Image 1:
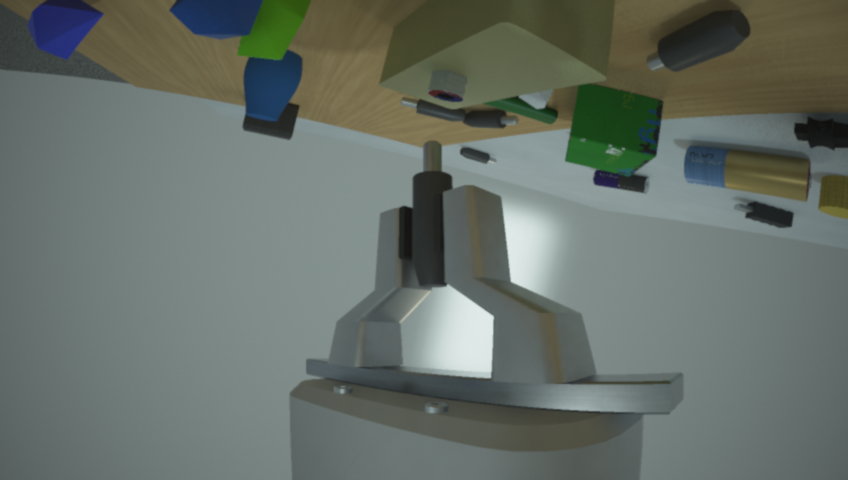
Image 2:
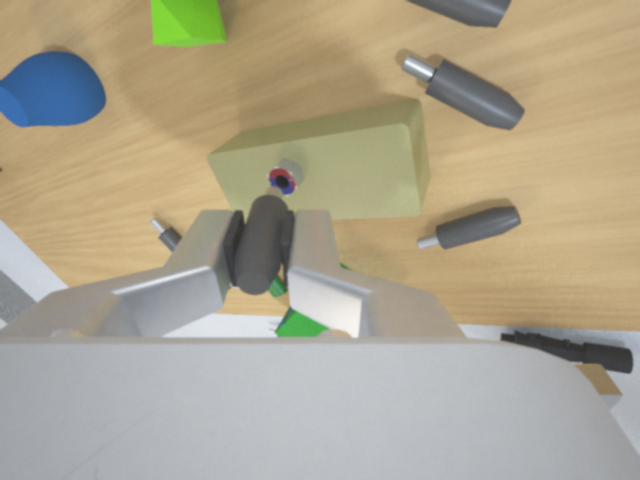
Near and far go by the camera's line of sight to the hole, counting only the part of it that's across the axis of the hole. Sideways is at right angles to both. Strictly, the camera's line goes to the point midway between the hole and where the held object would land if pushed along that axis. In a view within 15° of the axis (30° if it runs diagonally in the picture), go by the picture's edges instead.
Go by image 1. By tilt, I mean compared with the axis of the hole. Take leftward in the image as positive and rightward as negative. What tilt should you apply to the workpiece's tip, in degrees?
-12°
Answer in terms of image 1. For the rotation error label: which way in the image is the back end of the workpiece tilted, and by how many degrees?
Right, 12°
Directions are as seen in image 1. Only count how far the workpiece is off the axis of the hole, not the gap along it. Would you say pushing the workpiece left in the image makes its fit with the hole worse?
Yes
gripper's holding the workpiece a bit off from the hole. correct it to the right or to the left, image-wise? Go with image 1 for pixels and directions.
to the right
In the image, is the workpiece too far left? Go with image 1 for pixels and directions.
Yes
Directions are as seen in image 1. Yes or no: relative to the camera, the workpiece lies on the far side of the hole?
No
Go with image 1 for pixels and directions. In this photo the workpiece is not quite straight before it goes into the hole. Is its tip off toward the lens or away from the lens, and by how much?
Away from the lens, 18°
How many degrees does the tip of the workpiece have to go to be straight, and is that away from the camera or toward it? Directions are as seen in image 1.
18°, toward the camera
